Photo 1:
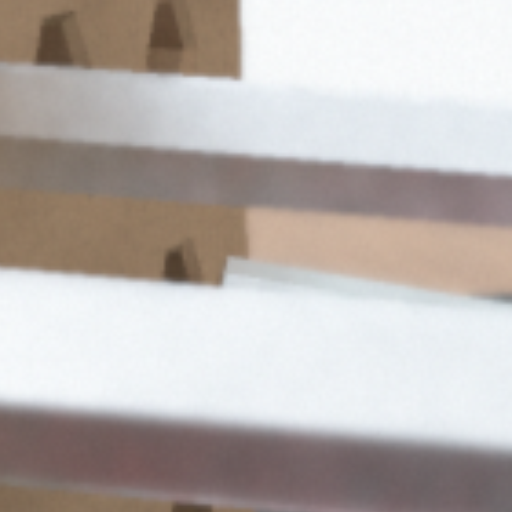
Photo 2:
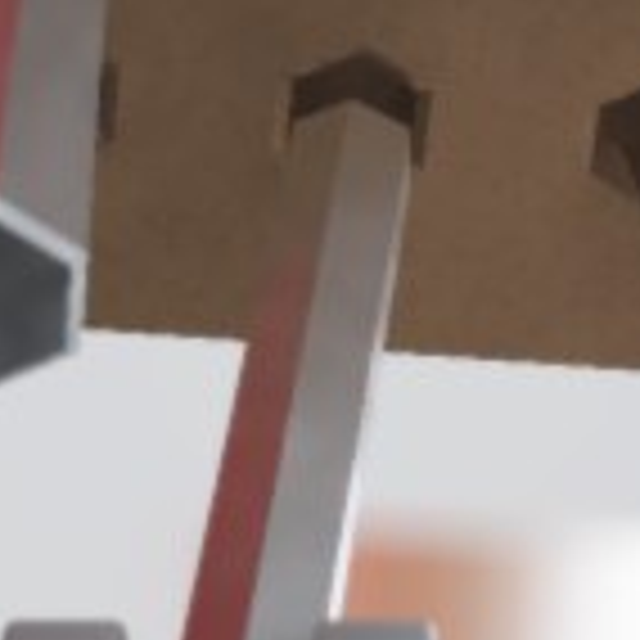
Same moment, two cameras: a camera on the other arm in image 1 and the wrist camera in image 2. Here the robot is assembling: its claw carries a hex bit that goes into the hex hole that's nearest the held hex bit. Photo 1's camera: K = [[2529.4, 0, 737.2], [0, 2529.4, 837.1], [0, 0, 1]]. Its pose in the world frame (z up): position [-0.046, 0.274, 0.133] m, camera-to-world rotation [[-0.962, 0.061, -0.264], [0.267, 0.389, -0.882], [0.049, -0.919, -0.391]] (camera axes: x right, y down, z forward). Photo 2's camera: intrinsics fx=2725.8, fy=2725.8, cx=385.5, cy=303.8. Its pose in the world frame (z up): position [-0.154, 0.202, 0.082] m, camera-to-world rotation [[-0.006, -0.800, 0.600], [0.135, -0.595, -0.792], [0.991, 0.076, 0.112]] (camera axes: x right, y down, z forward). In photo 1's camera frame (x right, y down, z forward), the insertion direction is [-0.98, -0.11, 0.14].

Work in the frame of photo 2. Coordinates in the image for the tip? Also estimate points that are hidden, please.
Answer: [353, 146]

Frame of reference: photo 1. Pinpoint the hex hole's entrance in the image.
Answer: [182, 302]

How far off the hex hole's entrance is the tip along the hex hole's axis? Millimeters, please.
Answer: 2.5 mm

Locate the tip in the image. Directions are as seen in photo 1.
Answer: [216, 305]

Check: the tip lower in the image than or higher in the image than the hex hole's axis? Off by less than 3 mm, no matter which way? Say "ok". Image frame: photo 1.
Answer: ok

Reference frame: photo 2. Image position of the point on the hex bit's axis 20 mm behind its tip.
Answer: [302, 413]

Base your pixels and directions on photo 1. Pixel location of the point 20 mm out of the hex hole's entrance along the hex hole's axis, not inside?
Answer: [456, 326]

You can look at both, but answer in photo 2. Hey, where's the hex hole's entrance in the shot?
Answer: [351, 124]

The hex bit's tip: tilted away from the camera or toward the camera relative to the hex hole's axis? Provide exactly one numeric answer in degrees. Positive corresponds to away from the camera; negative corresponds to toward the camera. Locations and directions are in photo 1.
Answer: -18

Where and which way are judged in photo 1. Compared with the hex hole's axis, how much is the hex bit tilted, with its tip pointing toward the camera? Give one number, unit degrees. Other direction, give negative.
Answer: 18

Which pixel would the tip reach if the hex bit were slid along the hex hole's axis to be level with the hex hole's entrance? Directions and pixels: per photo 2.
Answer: [351, 127]

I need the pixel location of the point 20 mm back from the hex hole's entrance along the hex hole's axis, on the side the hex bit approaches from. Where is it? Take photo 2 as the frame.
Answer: [373, 297]

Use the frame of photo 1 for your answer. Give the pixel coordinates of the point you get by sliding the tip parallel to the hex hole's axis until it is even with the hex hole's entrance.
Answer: [182, 302]

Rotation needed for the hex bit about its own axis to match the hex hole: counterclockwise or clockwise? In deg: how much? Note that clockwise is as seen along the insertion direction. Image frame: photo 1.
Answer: 7° clockwise
